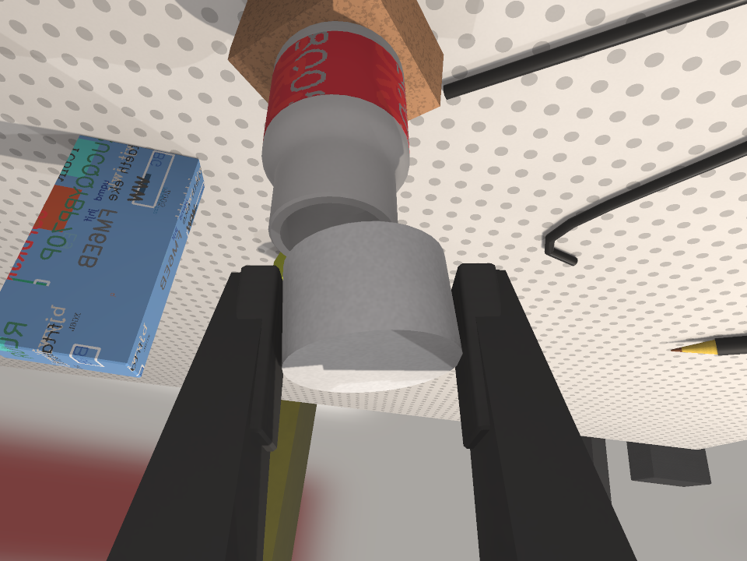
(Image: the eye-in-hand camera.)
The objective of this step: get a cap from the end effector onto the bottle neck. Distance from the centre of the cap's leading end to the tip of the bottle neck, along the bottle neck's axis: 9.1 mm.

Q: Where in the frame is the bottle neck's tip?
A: (333, 237)

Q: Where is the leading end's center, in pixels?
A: (364, 268)

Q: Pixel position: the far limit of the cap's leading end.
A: (362, 304)

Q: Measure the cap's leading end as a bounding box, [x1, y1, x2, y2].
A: [283, 219, 444, 304]

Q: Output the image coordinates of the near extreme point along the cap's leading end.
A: (368, 220)

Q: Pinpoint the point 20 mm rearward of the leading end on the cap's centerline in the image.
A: (372, 364)

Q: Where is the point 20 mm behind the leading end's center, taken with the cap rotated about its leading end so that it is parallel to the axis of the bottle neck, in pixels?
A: (365, 363)

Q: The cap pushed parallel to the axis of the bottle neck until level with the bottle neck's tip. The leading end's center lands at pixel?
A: (364, 231)

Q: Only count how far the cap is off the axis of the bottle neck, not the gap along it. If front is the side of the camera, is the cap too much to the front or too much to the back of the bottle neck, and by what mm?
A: Too much to the front, 2.4 mm.

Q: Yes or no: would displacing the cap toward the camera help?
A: No

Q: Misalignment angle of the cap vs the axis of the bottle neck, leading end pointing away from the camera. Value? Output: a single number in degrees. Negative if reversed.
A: -1.2

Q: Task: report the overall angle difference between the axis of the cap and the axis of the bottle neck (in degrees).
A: 4.2°
